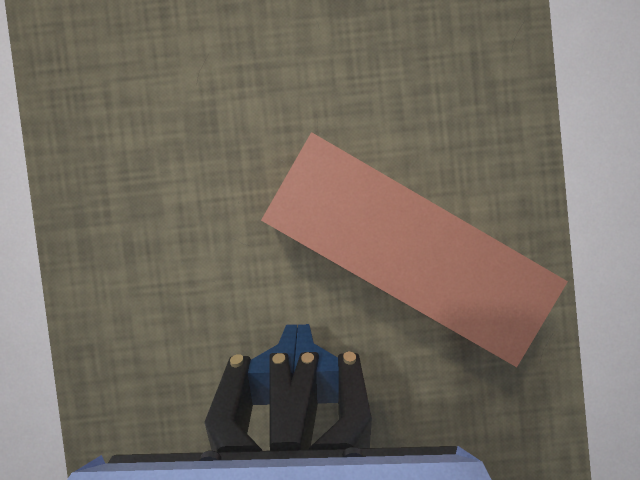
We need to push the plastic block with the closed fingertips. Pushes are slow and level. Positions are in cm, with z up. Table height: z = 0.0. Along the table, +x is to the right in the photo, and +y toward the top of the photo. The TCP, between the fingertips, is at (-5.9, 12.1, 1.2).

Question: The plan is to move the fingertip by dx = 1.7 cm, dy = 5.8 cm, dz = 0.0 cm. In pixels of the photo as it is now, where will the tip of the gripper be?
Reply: (336, 209)

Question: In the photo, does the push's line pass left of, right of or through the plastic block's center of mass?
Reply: Left of it

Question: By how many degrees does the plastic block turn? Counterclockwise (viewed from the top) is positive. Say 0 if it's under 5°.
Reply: -26

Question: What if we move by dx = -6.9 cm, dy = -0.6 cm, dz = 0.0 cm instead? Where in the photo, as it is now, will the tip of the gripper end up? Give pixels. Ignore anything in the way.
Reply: (144, 352)
